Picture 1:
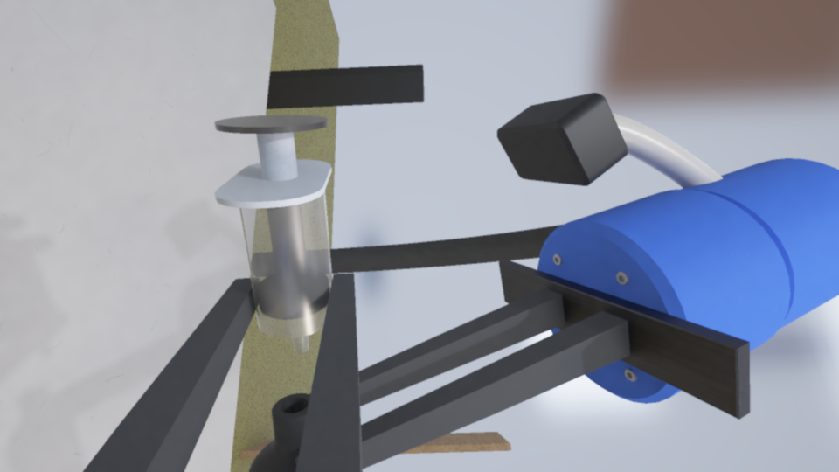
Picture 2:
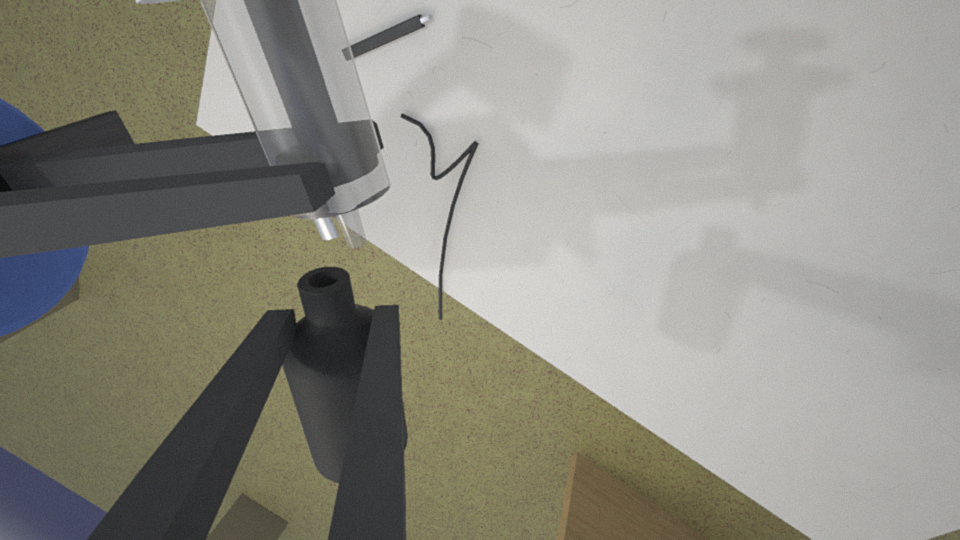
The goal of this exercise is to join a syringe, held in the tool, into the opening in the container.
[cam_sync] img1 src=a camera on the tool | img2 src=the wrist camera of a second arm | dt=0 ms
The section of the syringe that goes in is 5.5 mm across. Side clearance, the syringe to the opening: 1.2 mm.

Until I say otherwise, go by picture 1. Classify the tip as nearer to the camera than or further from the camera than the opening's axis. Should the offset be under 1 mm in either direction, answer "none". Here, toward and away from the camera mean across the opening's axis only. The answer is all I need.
further

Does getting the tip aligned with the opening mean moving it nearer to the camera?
yes

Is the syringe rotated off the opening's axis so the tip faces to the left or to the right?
right

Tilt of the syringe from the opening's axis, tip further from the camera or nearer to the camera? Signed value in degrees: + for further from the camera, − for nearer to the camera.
9.4

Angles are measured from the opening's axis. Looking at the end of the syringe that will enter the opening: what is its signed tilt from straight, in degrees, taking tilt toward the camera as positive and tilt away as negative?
-9.4°
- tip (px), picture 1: (301, 349)
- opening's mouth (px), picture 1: (294, 405)
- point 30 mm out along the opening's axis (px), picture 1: (285, 312)
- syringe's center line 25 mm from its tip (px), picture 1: (293, 281)
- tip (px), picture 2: (357, 243)
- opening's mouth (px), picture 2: (323, 279)
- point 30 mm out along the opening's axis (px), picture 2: (298, 169)
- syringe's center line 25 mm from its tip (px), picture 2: (321, 142)
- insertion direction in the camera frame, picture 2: [0.01, 0.84, 0.54]
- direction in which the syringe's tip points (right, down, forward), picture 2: [0.18, 0.84, 0.51]
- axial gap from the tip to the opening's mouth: 12.2 mm
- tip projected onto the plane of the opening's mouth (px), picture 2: (365, 285)
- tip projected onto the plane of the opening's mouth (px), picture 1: (304, 383)

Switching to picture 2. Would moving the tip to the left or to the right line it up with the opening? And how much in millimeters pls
9.9 mm left

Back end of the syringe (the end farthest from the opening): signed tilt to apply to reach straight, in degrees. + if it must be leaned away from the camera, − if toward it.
-4.5°

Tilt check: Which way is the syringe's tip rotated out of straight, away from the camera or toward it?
The tip is rotated 4.5° toward the camera.
